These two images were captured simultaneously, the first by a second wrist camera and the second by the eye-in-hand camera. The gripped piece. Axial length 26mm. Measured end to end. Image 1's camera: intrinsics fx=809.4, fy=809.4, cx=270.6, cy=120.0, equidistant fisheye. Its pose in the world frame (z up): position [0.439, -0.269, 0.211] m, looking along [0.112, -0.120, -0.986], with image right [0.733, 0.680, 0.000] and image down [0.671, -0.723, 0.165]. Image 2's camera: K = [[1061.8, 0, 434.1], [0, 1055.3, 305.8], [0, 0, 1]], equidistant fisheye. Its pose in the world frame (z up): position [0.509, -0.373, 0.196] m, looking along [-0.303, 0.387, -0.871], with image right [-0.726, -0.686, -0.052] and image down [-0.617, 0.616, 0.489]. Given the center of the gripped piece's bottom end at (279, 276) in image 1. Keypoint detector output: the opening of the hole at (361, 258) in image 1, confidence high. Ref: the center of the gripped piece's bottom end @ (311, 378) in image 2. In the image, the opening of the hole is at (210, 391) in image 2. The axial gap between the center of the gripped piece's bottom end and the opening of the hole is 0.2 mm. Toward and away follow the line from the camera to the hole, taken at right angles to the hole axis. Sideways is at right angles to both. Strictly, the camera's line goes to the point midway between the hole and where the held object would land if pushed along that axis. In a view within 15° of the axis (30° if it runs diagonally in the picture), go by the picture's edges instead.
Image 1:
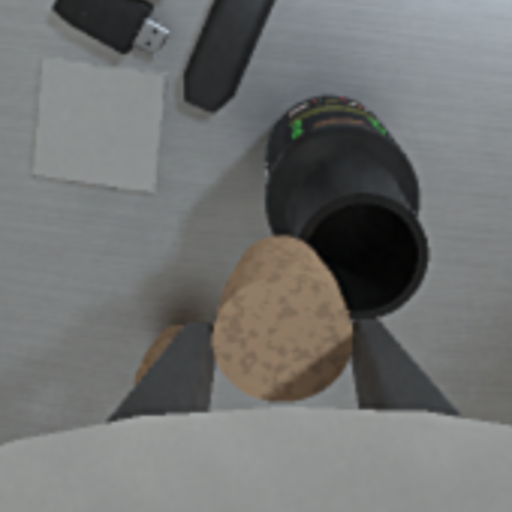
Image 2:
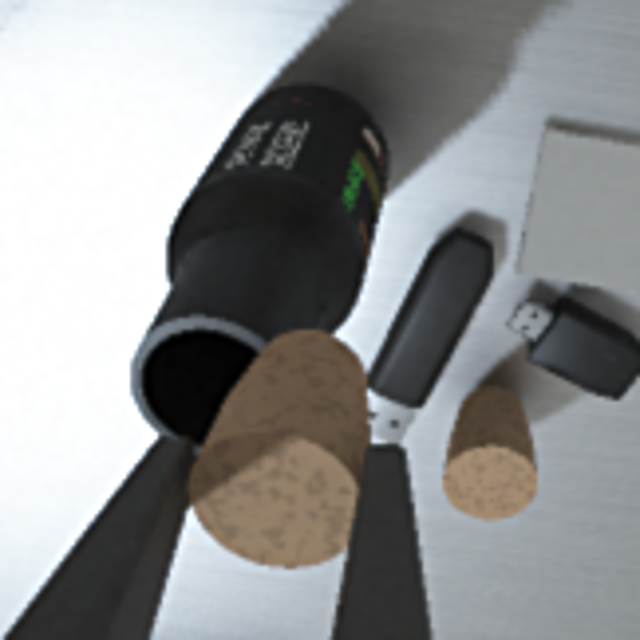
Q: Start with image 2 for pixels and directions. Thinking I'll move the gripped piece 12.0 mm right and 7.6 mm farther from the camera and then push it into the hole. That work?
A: Not yet. That move goes the wrong way. Move the gripped piece 12.0 mm left and 7.6 mm farther from the camera. Then push it straight in.
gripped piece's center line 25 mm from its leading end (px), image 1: (282, 340)
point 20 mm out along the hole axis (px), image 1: (376, 303)
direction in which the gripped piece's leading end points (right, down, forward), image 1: [-0.01, -0.17, 0.99]
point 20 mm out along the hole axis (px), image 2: (172, 485)
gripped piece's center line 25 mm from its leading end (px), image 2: (275, 500)
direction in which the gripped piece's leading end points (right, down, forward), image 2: [0.06, -0.48, 0.87]
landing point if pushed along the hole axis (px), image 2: (311, 377)
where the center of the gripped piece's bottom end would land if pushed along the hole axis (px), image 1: (279, 276)
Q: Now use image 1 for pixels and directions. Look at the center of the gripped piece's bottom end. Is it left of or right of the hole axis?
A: left
